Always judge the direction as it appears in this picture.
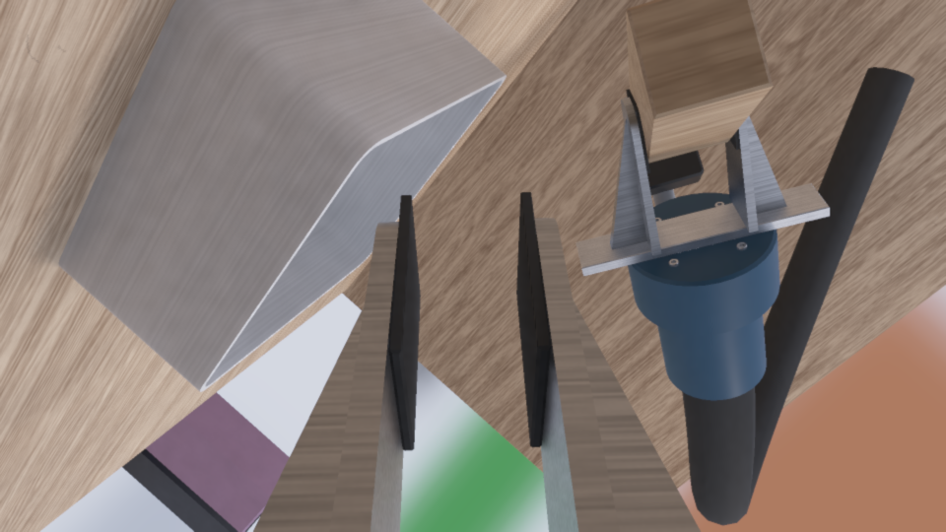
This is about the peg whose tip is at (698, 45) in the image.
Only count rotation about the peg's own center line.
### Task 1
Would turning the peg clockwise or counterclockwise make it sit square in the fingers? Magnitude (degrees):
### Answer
0°
